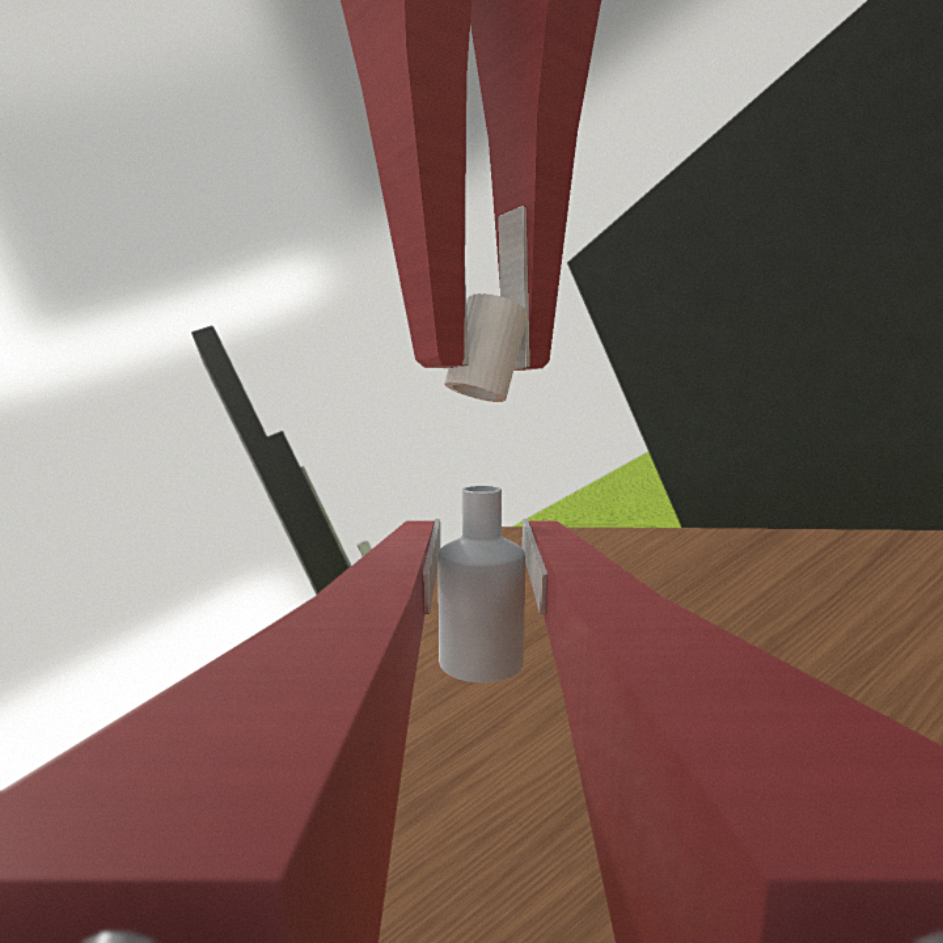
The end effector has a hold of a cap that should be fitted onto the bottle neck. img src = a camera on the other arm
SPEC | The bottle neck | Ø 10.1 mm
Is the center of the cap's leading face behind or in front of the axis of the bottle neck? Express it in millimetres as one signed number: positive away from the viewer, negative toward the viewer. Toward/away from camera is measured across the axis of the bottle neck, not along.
-2.5
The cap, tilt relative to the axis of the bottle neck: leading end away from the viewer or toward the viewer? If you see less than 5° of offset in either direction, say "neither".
Toward
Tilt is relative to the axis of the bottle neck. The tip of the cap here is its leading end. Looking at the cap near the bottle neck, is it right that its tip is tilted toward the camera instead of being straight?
Yes
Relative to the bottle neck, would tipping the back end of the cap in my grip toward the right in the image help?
No
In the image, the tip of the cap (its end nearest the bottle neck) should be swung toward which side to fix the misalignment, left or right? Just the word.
right
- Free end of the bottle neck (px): (481, 488)
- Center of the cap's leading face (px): (475, 392)
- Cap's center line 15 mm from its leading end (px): (490, 333)
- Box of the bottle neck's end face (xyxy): [462, 485, 501, 492]
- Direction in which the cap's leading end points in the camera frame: [-0.25, 0.97, -0.04]
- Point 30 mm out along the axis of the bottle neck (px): (482, 367)
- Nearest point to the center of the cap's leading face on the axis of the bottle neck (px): (482, 392)
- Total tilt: 19°
